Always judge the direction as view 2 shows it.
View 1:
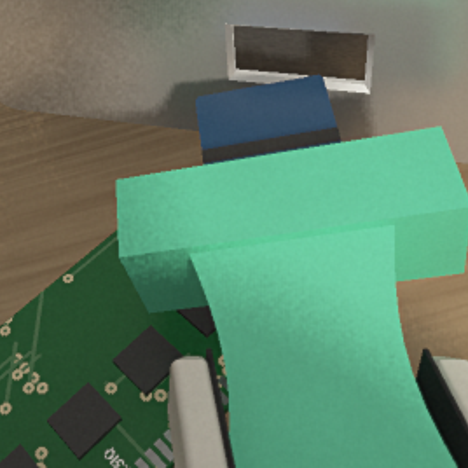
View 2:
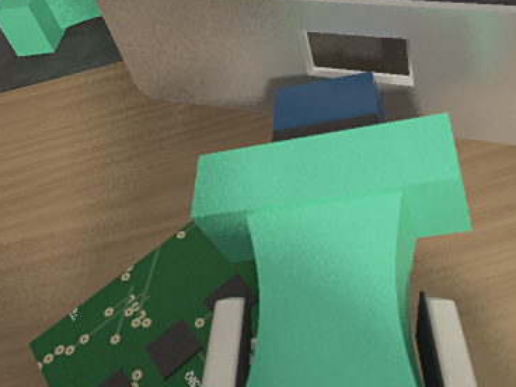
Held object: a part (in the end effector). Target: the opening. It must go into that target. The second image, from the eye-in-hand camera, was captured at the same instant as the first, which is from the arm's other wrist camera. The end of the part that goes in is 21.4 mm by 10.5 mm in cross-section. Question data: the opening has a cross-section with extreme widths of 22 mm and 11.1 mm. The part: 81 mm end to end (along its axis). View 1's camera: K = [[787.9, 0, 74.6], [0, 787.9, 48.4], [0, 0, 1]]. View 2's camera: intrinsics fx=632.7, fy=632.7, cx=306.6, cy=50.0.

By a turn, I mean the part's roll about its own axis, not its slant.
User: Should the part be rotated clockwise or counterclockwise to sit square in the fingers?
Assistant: clockwise

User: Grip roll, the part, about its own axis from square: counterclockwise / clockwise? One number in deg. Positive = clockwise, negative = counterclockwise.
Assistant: -17
